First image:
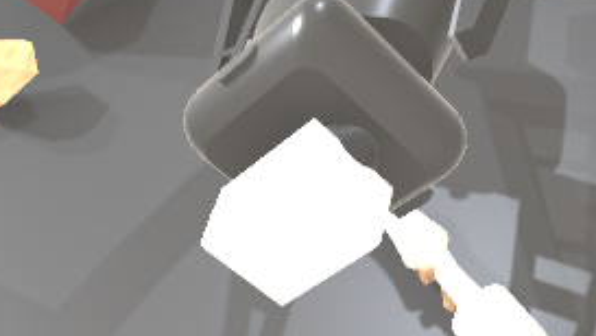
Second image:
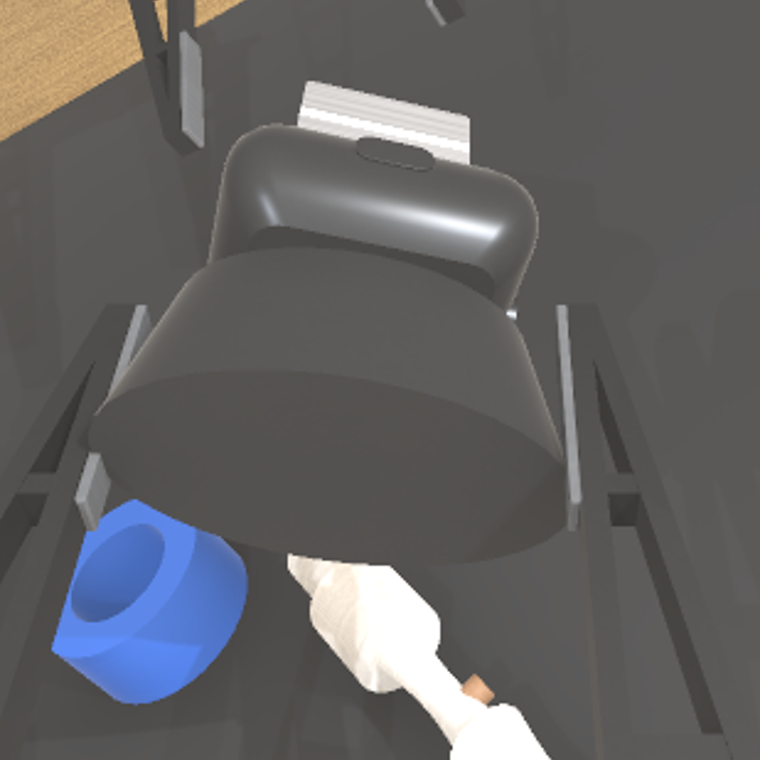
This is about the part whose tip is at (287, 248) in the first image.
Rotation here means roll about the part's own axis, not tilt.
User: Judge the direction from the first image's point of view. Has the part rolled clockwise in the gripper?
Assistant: no
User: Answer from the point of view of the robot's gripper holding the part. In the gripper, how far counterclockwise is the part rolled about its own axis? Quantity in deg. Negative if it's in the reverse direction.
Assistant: -15.4
